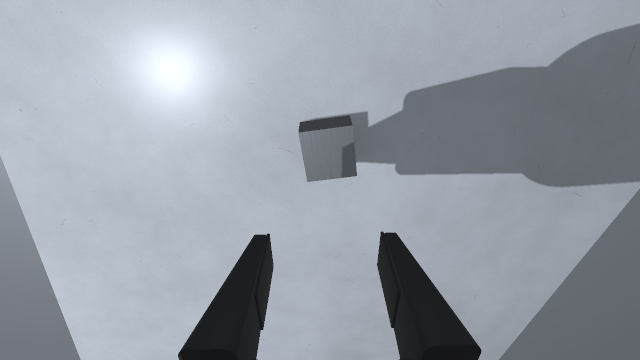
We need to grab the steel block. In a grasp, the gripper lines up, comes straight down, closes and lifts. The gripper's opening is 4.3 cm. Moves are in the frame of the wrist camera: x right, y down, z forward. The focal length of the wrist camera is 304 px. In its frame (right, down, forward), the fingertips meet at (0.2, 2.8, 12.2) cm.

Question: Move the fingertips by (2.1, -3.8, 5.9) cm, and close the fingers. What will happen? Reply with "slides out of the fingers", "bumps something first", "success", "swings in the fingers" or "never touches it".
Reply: bumps something first

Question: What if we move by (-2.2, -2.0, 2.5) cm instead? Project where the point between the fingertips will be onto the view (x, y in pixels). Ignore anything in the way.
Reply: (279, 196)

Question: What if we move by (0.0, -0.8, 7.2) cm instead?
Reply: (323, 211)
